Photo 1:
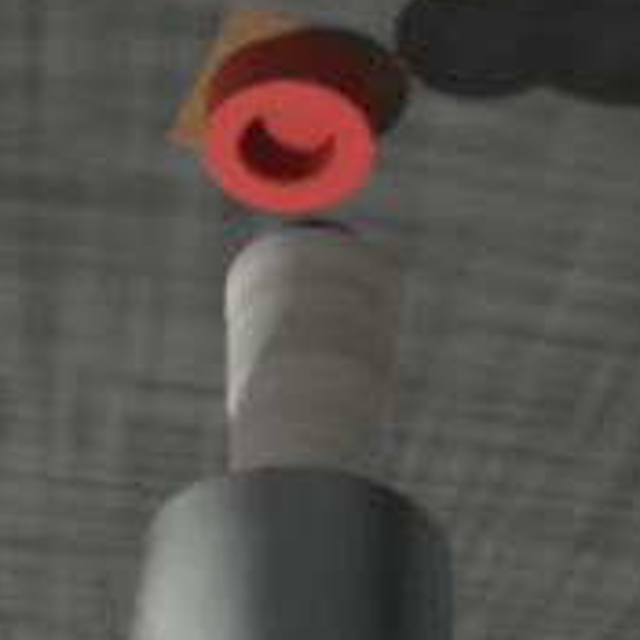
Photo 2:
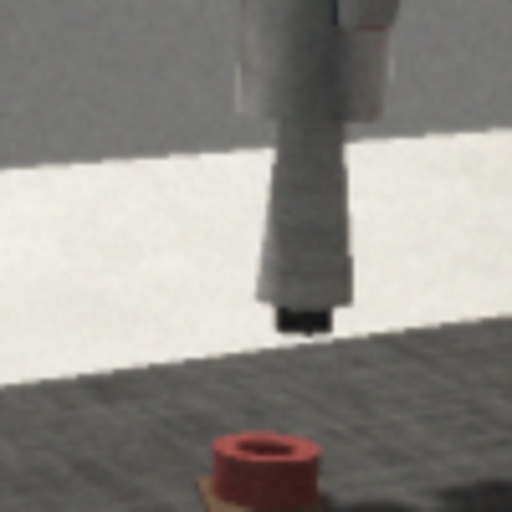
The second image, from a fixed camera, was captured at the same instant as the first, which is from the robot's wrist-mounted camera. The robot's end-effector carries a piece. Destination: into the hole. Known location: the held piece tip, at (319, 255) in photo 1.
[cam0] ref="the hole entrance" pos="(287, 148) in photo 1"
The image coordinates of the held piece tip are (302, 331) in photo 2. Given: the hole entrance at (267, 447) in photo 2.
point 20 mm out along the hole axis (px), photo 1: (284, 268)
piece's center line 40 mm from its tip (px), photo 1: (297, 570)
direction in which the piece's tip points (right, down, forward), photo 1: [0.06, -0.85, 0.52]
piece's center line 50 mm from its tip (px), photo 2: (314, 54)
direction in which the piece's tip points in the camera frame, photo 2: [-0.04, 0.99, 0.14]
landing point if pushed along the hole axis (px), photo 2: (296, 450)
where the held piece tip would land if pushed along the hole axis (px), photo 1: (320, 122)

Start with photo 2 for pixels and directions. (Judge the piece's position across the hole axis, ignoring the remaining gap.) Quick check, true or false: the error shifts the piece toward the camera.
True

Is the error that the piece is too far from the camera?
No

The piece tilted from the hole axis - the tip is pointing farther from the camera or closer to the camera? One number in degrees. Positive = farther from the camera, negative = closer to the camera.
-2.3

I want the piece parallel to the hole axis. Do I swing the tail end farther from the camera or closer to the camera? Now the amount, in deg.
closer, 2.3°

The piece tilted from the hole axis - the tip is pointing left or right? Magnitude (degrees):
right, 1.0°
